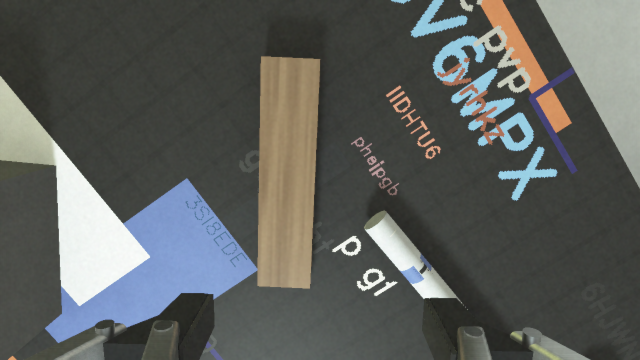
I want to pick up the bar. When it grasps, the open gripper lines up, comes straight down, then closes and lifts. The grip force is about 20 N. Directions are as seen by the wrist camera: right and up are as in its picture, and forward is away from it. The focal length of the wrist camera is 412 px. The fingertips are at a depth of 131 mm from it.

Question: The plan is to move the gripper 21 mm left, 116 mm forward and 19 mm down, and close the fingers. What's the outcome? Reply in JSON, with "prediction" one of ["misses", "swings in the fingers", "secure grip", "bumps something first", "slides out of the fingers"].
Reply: {"prediction": "secure grip"}

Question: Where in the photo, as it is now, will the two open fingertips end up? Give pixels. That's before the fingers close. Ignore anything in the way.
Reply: (229, 279) and (339, 281)
